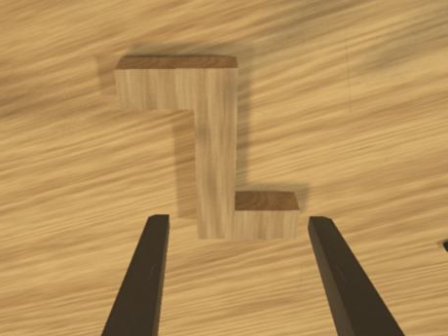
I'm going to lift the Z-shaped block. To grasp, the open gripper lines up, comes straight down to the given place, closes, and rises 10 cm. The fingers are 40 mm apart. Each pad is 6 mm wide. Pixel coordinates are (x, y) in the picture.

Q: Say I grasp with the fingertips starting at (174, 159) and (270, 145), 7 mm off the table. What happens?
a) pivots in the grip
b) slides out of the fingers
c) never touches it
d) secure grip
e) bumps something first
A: d
